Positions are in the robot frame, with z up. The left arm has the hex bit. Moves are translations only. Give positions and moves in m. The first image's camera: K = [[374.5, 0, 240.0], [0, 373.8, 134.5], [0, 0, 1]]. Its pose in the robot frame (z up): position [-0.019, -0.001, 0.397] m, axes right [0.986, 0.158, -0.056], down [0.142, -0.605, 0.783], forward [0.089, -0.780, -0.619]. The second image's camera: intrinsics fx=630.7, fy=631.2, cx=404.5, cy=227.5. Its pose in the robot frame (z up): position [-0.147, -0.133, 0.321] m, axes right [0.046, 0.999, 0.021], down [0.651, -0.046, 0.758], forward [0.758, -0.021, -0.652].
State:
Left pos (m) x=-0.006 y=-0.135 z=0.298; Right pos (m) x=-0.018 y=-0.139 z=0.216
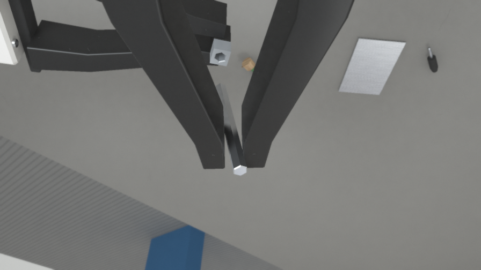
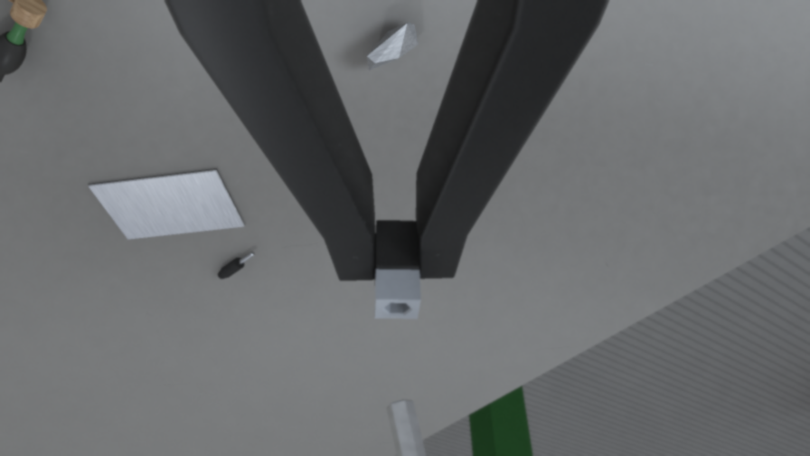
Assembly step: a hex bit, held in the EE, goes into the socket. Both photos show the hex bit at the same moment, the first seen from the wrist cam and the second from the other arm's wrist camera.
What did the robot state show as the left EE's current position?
x=-0.006 y=-0.135 z=0.298
